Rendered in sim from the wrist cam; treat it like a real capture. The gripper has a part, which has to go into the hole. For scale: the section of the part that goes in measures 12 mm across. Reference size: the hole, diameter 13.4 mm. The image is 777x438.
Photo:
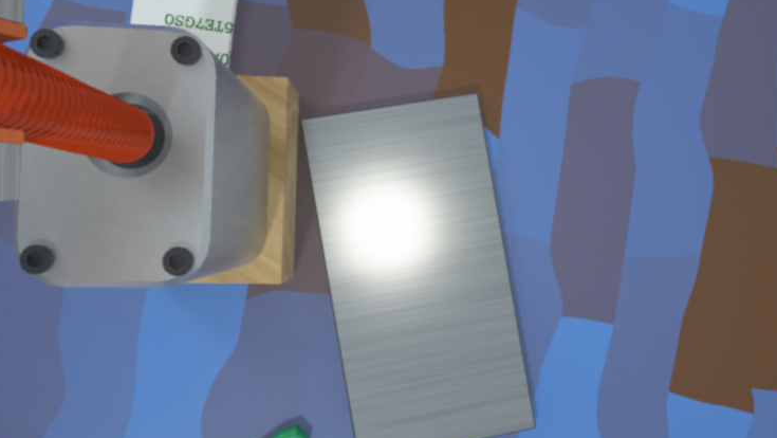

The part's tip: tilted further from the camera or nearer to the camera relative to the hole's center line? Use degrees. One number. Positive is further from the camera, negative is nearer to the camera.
0.0
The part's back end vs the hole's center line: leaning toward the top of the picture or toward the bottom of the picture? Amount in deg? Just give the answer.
0.2° down
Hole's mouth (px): [127, 135]
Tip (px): [124, 134]
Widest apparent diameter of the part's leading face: 61 px
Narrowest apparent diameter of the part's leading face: 57 px
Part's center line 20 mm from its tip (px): [83, 120]
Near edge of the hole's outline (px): [160, 146]
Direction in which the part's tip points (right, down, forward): [-0.13, 0.04, 0.99]
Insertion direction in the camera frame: [-0.13, 0.04, 0.99]
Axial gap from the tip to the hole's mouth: 1.7 mm
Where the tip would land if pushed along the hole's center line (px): [127, 135]
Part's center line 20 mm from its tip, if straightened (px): [84, 119]
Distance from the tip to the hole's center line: 0.0 mm
